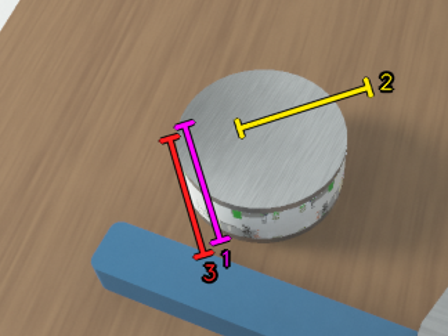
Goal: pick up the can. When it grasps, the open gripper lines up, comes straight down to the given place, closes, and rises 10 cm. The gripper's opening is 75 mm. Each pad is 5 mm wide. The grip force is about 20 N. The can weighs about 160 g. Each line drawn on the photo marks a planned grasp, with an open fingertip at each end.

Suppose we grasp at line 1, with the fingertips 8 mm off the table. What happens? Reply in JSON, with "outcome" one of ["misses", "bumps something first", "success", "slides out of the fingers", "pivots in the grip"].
{"outcome": "slides out of the fingers"}
